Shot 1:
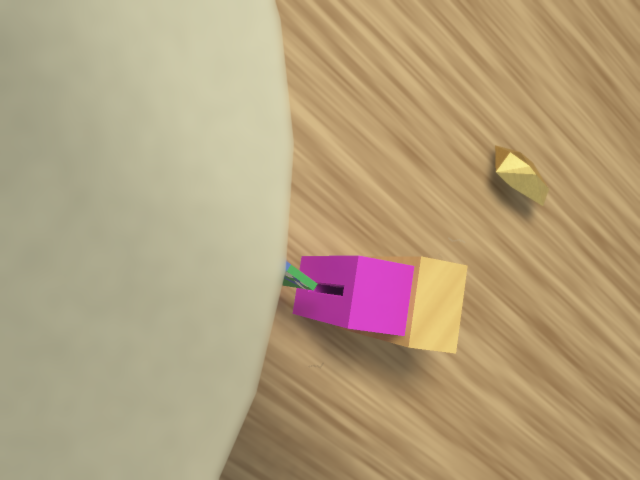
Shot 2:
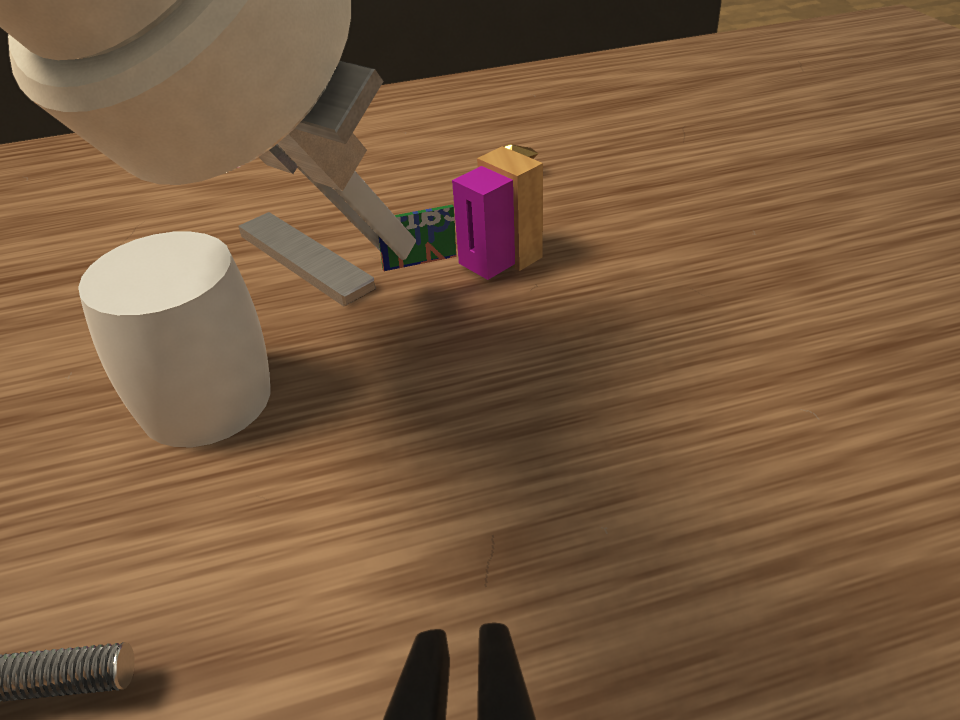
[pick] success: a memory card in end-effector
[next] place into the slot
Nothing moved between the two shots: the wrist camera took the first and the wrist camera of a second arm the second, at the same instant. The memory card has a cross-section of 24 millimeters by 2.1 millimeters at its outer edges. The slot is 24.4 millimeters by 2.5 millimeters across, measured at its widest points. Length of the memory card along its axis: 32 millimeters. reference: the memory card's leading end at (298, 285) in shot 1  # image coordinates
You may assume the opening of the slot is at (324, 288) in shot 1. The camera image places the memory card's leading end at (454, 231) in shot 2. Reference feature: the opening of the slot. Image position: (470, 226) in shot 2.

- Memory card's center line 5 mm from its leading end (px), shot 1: (284, 275)
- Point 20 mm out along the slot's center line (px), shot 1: (258, 278)
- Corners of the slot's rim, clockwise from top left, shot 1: (309, 282), (343, 286), (342, 295), (308, 291)
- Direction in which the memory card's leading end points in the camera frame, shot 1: [0.75, 0.57, 0.32]
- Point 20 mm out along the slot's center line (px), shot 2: (434, 245)
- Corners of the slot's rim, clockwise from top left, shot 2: (466, 200), (470, 202), (474, 252), (470, 250)
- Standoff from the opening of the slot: 8.9 mm
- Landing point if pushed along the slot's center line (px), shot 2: (470, 222)
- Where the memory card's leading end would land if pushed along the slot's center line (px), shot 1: (327, 289)
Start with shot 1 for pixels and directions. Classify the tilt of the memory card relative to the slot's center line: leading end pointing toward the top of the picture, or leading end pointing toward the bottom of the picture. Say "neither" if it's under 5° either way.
Down
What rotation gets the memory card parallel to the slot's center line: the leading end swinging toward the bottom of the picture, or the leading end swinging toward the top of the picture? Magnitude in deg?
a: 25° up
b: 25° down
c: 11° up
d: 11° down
a
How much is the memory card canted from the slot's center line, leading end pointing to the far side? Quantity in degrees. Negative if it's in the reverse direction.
1
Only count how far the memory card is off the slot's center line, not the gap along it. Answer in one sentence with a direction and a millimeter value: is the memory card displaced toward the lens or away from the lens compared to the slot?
It is displaced 2.0 mm toward the lens.
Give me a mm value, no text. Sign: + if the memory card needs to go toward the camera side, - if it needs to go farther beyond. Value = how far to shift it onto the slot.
-2.0
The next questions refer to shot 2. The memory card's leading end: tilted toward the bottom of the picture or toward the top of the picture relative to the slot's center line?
Down
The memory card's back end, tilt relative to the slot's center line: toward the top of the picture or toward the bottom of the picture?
Up
